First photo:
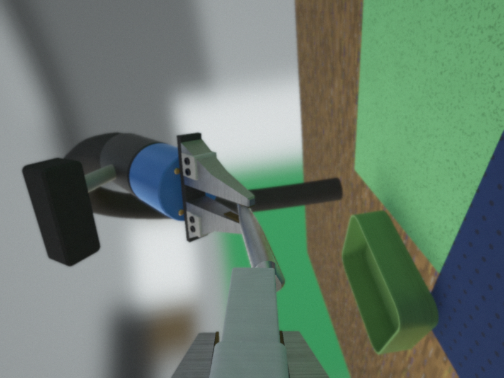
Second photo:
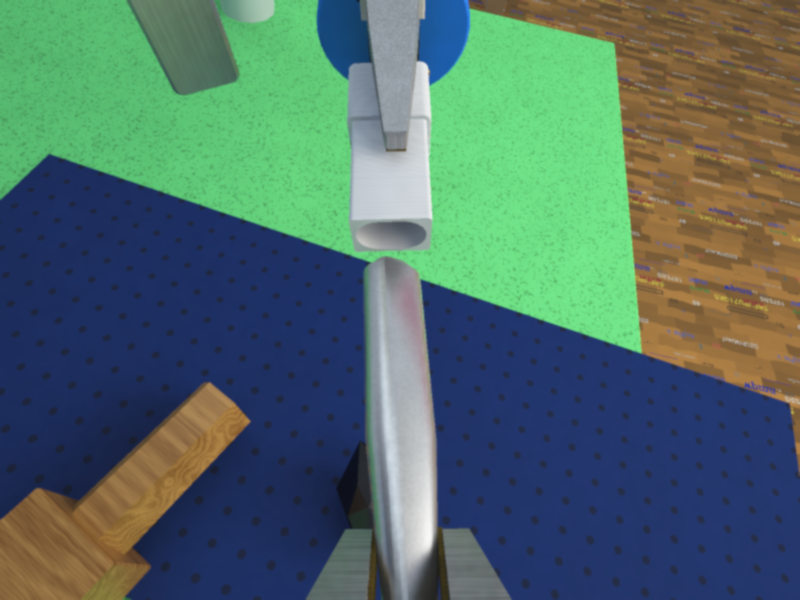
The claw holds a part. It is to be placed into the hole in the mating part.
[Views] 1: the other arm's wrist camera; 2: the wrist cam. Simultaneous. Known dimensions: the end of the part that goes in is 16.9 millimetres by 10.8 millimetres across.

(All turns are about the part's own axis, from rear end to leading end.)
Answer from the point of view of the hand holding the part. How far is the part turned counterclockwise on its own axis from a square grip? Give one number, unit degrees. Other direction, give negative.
-28
